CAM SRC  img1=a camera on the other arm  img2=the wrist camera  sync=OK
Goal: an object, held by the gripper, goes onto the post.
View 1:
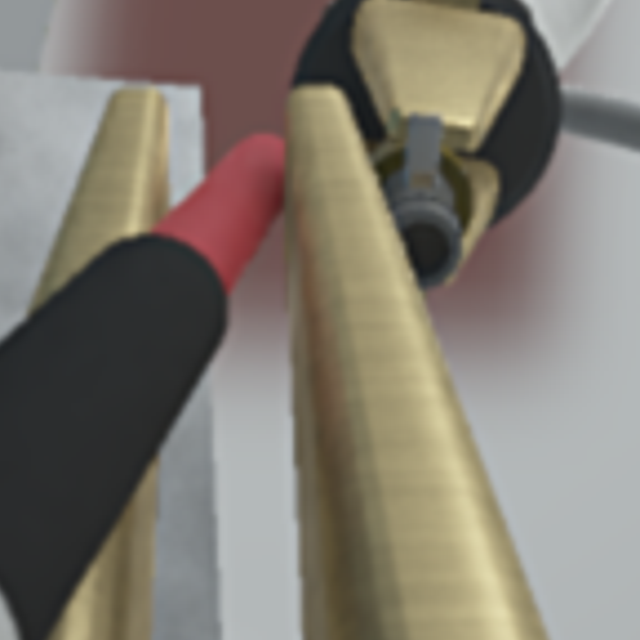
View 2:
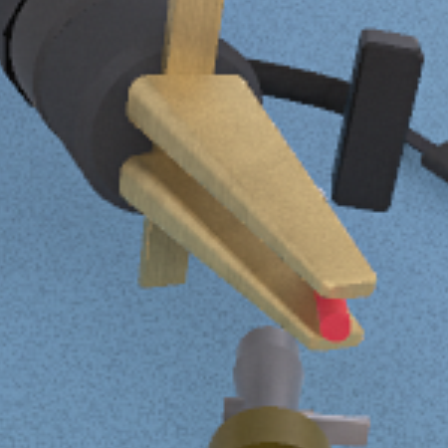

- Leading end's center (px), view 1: (421, 250)
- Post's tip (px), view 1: (263, 170)
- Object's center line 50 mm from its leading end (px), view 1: (413, 187)
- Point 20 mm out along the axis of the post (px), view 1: (286, 142)
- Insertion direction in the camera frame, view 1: [-0.15, 0.03, -0.99]
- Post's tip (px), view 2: (335, 328)
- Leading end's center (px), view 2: (267, 353)
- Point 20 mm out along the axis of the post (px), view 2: (343, 364)
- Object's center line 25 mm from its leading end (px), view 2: (268, 428)
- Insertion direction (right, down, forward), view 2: [-0.03, -0.43, 0.90]
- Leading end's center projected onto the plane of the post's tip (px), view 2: (264, 256)
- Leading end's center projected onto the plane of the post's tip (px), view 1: (409, 358)
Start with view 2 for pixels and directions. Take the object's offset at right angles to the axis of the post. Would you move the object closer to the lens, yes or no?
No
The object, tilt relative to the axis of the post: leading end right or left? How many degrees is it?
Right, 1 deg
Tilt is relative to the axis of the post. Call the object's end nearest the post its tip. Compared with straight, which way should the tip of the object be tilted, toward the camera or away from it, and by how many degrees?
Away from the camera, 3°
